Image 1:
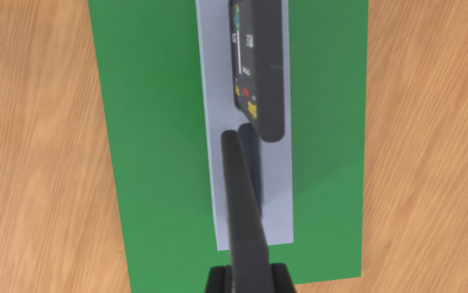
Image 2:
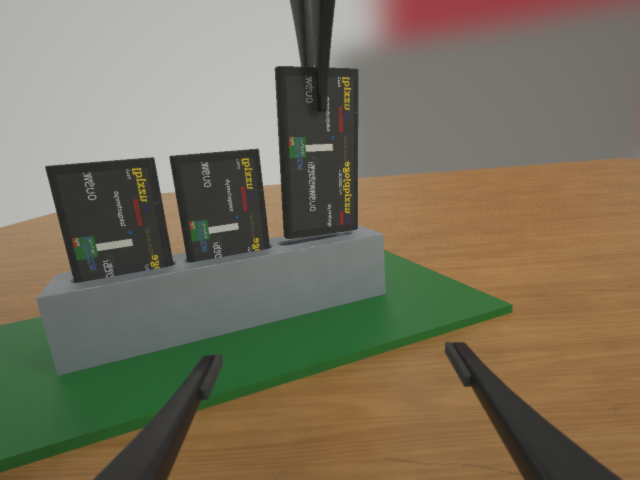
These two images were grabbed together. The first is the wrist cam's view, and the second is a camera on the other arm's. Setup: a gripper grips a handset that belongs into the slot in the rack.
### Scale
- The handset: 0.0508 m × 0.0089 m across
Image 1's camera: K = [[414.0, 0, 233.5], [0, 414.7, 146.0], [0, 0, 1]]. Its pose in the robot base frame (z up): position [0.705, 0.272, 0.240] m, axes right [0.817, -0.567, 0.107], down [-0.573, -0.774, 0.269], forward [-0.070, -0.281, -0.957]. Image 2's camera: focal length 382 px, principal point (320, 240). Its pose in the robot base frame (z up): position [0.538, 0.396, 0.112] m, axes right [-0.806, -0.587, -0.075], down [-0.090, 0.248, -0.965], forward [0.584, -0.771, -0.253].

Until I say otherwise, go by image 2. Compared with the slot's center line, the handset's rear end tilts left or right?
right
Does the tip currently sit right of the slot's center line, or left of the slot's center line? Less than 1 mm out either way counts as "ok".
right
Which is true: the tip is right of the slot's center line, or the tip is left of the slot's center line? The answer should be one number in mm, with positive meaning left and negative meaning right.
-4
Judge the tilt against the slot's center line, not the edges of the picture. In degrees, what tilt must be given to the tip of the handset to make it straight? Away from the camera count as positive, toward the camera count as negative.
-2°
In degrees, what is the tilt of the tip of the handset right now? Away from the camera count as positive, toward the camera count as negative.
+2°
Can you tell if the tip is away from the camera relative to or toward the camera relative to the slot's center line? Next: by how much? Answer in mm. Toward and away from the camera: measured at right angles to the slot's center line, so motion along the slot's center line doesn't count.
toward, 9 mm
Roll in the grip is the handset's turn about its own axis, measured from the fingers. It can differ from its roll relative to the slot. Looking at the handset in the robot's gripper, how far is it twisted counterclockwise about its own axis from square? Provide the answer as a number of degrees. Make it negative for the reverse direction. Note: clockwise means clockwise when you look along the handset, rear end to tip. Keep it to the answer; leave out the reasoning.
0
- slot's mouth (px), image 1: (250, 174)
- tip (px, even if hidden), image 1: (232, 180)
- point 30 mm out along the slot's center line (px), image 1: (261, 198)
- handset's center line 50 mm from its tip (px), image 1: (240, 232)
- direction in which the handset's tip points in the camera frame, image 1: [-0.06, -0.31, 0.95]
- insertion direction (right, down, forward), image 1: [-0.11, -0.27, 0.96]
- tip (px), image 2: (321, 232)
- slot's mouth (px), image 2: (316, 237)
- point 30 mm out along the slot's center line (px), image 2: (313, 193)
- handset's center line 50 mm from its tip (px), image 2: (319, 154)
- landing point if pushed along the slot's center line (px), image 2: (322, 240)
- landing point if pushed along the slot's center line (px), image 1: (231, 176)
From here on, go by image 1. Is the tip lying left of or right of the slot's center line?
left
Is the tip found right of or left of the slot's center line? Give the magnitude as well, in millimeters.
left, 9 mm
